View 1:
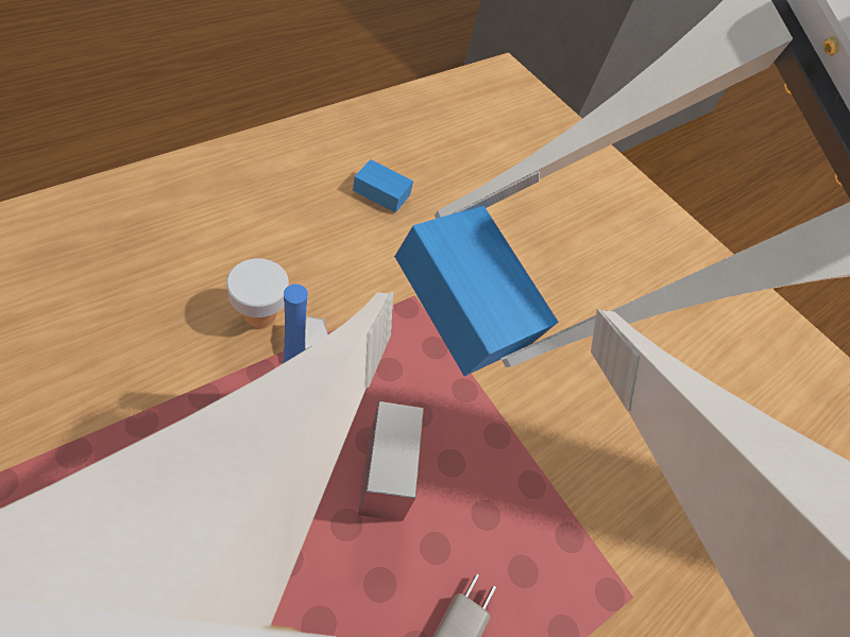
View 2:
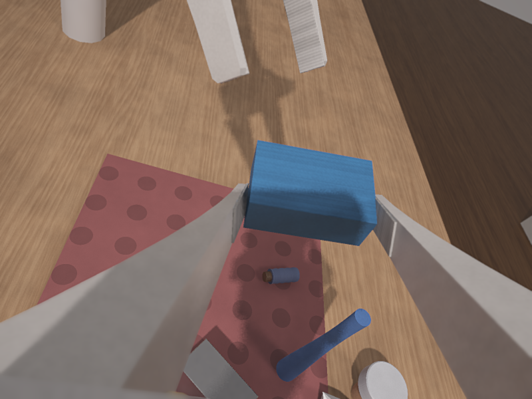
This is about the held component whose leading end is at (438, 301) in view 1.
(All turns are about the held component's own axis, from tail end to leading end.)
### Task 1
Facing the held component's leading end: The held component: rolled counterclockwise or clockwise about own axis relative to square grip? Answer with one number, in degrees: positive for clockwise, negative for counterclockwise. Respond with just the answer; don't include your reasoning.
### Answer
-9

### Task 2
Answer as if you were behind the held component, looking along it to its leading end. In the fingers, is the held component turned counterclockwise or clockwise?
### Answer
clockwise

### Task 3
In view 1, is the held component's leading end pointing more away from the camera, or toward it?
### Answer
toward

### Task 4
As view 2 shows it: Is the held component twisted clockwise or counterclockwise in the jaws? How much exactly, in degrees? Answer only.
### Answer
9° clockwise

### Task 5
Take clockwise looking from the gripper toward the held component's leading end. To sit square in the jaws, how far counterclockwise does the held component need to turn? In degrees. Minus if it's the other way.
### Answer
9
